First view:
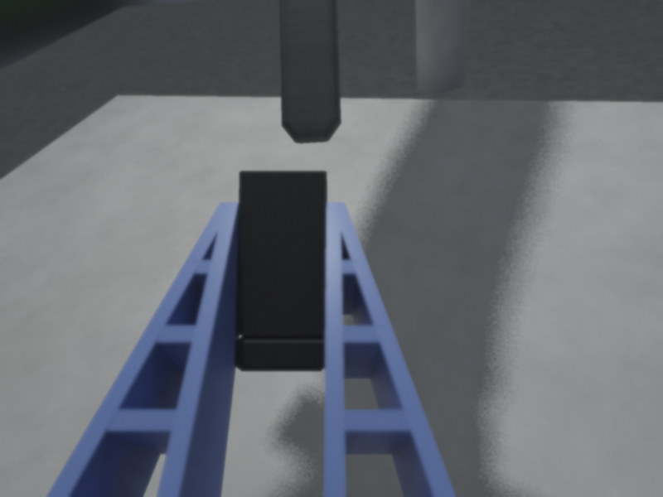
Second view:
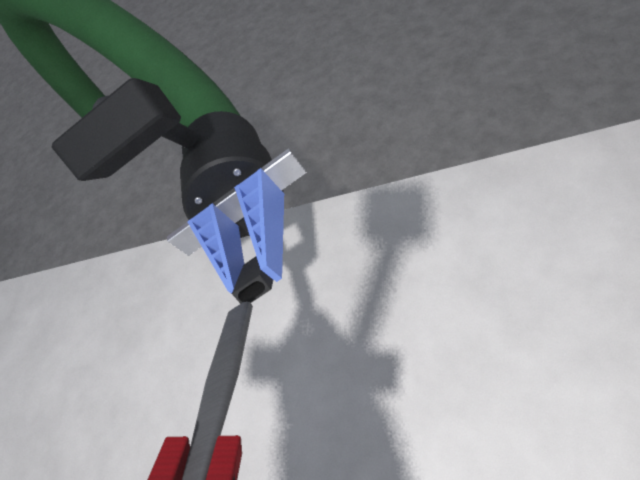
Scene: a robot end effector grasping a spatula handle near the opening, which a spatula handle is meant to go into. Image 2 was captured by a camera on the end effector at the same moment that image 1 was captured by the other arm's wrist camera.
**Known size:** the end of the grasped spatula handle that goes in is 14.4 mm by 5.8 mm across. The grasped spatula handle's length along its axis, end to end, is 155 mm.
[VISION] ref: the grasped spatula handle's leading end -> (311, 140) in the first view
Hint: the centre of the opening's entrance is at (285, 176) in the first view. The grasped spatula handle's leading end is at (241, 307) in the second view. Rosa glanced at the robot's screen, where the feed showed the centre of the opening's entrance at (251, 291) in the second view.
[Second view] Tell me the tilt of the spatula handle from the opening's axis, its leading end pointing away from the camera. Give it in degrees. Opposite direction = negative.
1

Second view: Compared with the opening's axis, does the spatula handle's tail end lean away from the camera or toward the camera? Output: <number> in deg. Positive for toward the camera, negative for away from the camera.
1

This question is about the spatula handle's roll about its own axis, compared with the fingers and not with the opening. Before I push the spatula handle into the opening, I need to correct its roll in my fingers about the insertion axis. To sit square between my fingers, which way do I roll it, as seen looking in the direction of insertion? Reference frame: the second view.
Clockwise

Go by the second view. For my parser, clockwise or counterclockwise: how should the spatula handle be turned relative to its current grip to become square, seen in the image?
clockwise

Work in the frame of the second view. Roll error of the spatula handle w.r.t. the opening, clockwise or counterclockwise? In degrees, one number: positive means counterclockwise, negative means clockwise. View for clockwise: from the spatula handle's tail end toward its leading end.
-4

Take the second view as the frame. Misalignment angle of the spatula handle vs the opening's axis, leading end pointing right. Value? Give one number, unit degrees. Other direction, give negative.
-2

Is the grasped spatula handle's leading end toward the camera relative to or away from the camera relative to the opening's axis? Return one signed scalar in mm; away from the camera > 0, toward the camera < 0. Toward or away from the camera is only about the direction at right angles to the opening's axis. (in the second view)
5.4
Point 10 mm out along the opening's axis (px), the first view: (286, 135)
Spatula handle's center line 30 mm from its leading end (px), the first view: (308, 24)
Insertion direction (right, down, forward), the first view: [0.00, 0.99, -0.11]
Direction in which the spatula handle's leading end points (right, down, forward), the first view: [0.03, 0.99, -0.12]
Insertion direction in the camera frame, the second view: [-0.03, -0.32, 0.95]
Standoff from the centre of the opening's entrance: 9.3 mm
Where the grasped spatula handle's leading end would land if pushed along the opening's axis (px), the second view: (243, 298)
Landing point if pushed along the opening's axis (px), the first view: (311, 178)

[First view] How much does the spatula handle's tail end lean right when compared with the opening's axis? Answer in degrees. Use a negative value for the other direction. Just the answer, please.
-2

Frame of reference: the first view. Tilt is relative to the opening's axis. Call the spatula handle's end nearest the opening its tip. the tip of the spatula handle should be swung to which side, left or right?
left
